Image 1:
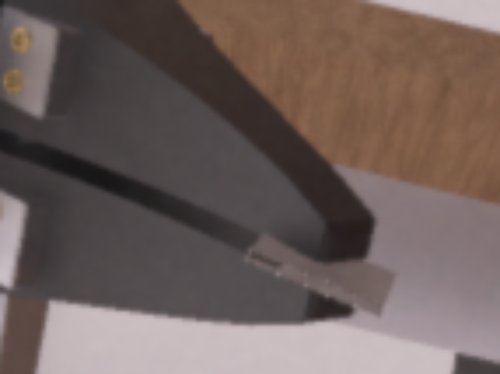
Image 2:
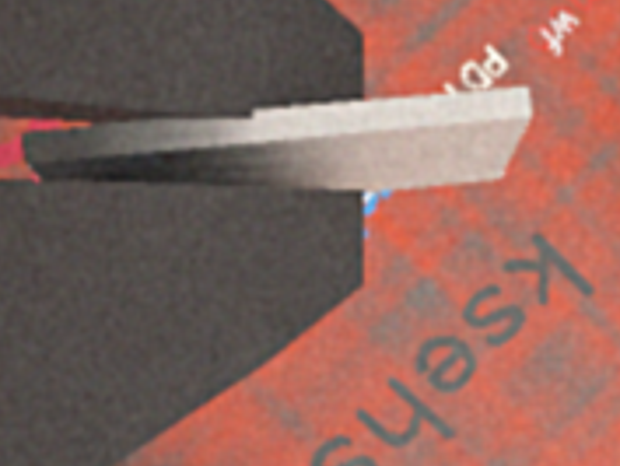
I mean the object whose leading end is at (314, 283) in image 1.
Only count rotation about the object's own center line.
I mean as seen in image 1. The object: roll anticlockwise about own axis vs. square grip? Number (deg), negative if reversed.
-9
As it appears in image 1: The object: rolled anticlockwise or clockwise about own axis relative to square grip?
Clockwise
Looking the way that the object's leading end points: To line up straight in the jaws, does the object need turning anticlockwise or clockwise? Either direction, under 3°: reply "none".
Clockwise
